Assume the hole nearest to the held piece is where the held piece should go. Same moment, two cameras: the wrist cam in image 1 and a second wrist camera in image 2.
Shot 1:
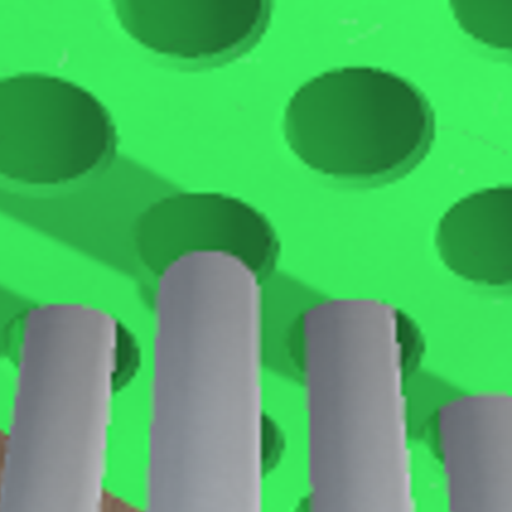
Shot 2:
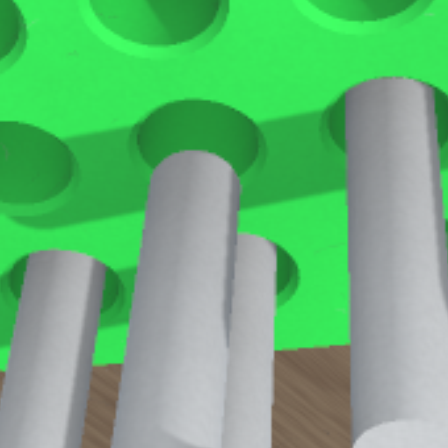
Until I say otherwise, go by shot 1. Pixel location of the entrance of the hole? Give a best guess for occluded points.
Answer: x=202, y=249
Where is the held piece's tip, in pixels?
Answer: x=208, y=283
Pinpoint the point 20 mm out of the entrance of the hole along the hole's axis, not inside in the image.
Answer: x=196, y=400
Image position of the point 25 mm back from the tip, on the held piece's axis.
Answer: x=204, y=484
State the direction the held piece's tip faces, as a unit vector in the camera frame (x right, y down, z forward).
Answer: [-0.01, -0.59, 0.81]
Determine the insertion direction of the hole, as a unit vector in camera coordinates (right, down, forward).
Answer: [0.00, -0.61, 0.79]
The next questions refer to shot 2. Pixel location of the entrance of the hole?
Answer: x=197, y=150
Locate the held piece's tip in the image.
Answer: x=196, y=179
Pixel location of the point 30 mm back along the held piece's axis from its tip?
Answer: x=170, y=411
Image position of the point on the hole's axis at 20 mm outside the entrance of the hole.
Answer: x=184, y=291
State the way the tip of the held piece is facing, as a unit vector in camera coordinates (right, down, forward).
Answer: [0.07, -0.61, 0.79]
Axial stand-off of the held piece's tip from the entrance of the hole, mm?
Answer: 5.2 mm
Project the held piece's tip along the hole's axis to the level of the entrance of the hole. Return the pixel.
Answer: x=199, y=145
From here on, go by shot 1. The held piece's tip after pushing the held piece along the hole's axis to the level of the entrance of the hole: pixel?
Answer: x=209, y=247
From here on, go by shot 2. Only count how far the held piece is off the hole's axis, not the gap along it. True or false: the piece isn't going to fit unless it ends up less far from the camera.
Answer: False
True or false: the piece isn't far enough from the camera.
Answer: True
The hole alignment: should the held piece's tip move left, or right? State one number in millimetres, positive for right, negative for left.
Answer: -0.1
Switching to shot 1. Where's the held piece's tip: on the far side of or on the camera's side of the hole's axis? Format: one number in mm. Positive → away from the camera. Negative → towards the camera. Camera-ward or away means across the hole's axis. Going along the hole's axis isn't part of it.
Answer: -0.3
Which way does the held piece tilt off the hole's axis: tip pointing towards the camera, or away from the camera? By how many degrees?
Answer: away, 1.5 degrees
